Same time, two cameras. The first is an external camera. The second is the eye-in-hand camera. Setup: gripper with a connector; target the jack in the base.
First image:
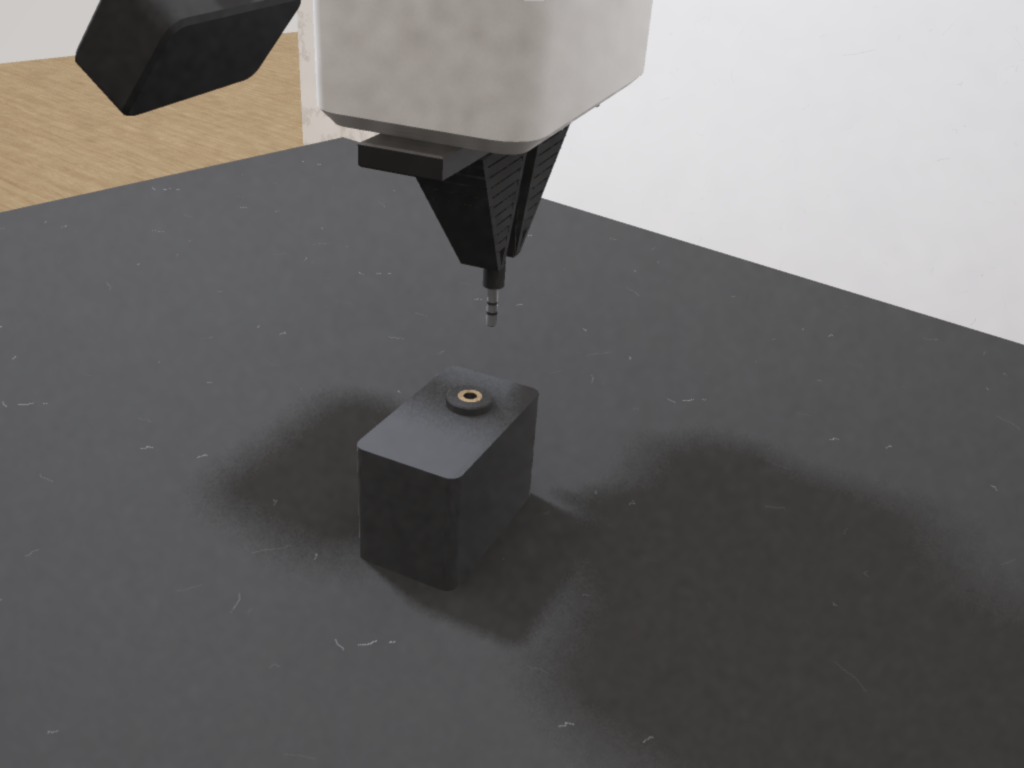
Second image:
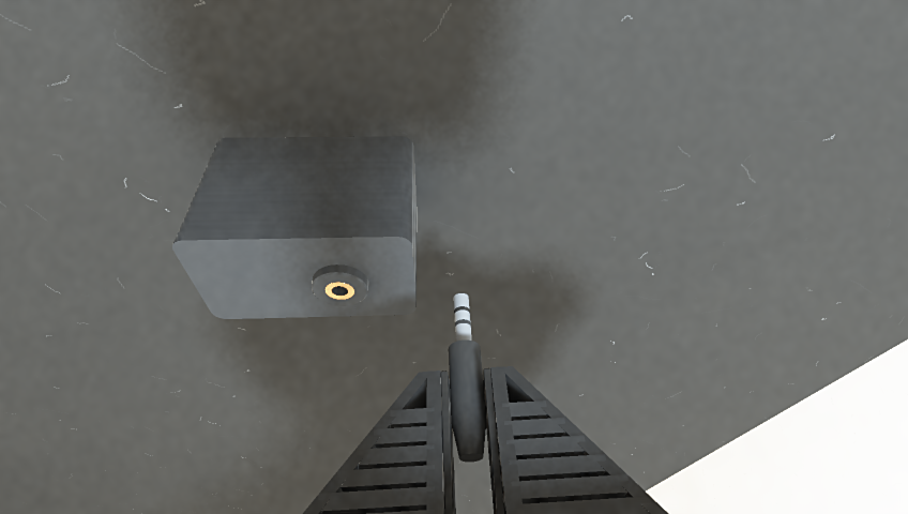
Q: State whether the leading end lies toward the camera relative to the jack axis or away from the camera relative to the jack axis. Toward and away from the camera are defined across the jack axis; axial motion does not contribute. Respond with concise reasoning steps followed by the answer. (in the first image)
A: The first image: leading end at [491, 325], jack at [470, 396]
The second image: leading end at [460, 295], jack at [339, 290]
Let g be the gap along the axis, d the offset away from the first image's camera, and s the offset to the right in the first image
s ≈ 5.3 mm
In the first image it looks 23.2 mm out along the axis: 0.86 g + 0.51 d - 0.01 s = 23.2
In the second image it looks -1.9 mm out along the axis: 0.81 g - 0.37 d + 0.46 s = -1.9
Solving: g = 8.7 mm, d = 30.9 mm
Answer: away
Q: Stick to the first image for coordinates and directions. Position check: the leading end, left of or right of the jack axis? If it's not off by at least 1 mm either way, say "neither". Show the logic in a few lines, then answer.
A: Leading end at [491, 325], jack at [470, 396]
Gap along the axis ≈ 8.8 mm
Pushed straight in, it lands at [489, 349]
Its miss has a component of 17.1 px right
Scale that way ≈ 3.2 px/mm
Offset = 17.1 / 3.2 = 5.3 mm
Answer: right
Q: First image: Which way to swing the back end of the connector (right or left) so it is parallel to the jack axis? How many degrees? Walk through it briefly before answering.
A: Leading end at [491, 325]
10 mm back along its center line: [492, 296]
If it were straight, that would be at [492, 296]
The difference has a component of 0.0 px left
At about 3.15 px/mm, that's 0.0 / 3.15 = 0.0 mm
Its back end leans asin(0.0 / 10) = 0° that way
Answer: 0°
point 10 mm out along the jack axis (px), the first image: [471, 366]
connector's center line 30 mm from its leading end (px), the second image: [468, 420]
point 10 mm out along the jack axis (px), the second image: [335, 324]
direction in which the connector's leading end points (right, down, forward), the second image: [-0.05, -0.76, 0.65]
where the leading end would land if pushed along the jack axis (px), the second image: [459, 266]
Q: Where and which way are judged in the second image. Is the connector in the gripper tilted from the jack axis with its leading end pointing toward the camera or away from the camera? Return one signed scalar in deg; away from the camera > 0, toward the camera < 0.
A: 0
